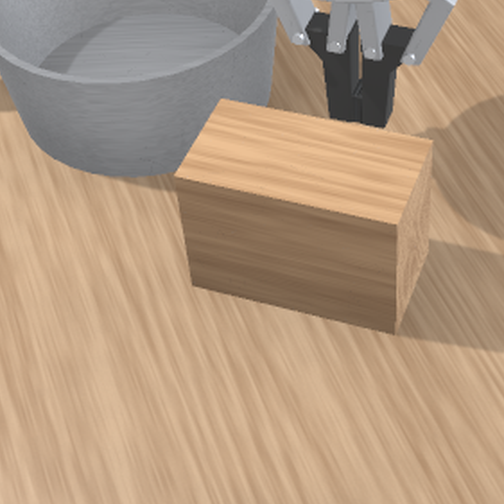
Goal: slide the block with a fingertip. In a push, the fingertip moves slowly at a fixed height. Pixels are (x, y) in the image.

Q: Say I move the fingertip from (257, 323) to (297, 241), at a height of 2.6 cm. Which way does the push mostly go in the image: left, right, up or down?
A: up

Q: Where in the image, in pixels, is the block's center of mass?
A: (307, 216)

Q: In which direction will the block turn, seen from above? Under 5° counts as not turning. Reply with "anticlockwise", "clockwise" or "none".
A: none
